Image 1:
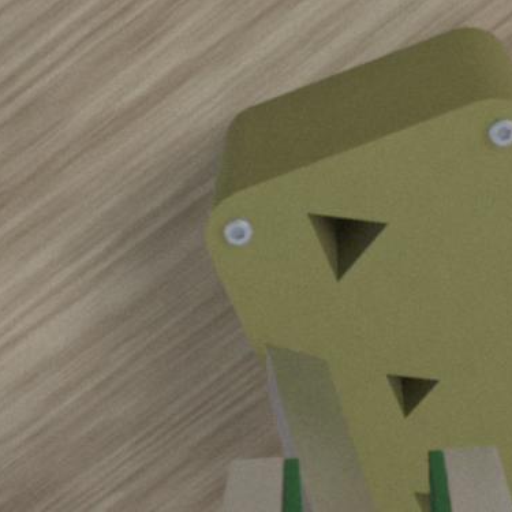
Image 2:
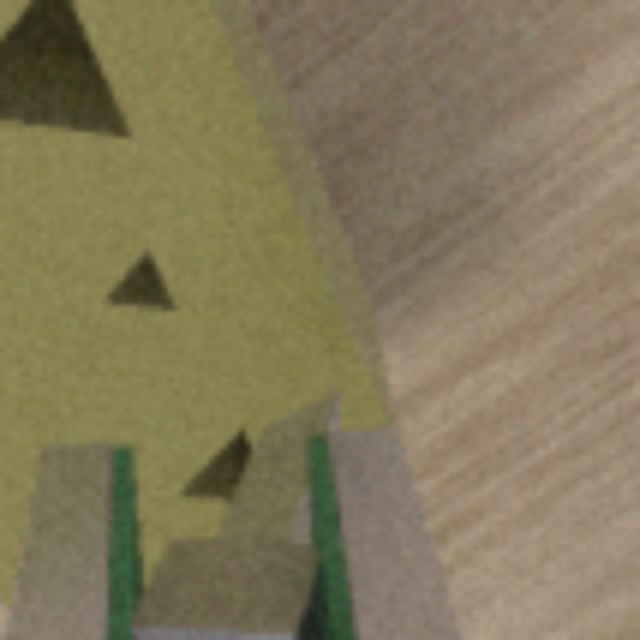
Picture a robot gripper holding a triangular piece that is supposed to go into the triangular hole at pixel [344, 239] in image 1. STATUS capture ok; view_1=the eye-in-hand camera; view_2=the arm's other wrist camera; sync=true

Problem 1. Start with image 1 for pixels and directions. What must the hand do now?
Swing the triangular piece's tail end 12° left and 11° toward the camera, pivoting on its tip. Turn it 19° counterclockwise, as seen from its tail end. Move the triangular piece 8.0 mm right and 14.1 mm toward the camera. Then slide it straight in.
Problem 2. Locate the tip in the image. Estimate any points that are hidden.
[286, 366]
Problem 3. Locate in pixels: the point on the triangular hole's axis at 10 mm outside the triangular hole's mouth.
[345, 269]
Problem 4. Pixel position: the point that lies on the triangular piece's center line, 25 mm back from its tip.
[324, 493]
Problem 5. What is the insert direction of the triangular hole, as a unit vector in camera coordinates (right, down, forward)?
[-0.04, -0.32, 0.95]
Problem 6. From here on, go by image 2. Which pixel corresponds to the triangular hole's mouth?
[233, 477]
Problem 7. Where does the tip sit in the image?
[315, 429]
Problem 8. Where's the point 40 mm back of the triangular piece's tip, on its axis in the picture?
[254, 595]
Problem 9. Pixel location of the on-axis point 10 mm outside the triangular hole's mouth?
[236, 527]
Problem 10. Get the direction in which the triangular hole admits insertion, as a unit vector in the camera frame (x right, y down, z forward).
[-0.04, -0.32, 0.95]
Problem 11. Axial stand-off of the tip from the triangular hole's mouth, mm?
11.8 mm
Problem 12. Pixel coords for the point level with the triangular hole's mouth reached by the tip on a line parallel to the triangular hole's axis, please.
[307, 373]
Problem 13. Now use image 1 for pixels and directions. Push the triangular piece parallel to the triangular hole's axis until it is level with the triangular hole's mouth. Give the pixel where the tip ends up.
[288, 326]
